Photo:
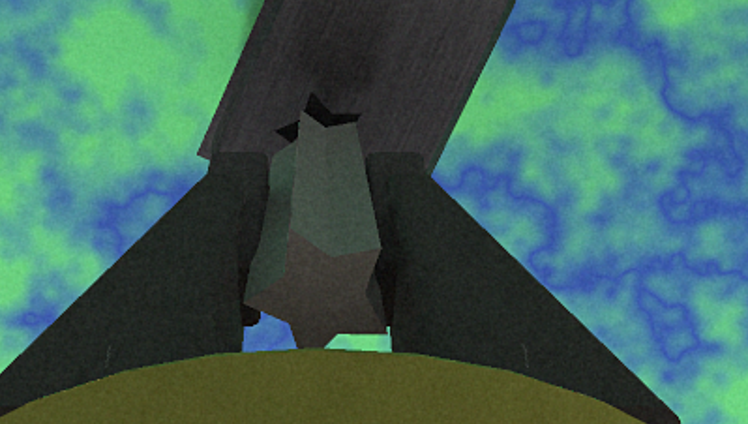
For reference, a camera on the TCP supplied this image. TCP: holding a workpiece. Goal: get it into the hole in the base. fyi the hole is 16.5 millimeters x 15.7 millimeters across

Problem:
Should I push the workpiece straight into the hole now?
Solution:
No. Twist the workpiece 11.3 degrees clockwise, as seen from its tail end. Then slide it straight in.
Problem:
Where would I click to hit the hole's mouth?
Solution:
[320, 136]
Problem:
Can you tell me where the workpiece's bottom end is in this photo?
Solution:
[319, 152]
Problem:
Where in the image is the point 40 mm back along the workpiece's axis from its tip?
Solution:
[320, 267]
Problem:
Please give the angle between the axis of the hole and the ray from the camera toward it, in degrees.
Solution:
16.3 degrees
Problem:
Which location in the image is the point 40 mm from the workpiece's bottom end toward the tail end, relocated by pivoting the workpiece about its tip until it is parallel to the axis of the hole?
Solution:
[312, 263]
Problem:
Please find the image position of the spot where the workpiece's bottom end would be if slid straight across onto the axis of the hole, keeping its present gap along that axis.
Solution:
[319, 152]
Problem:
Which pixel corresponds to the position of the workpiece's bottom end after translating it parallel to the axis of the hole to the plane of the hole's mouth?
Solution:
[320, 136]
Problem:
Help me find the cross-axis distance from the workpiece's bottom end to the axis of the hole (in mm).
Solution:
0.0 mm
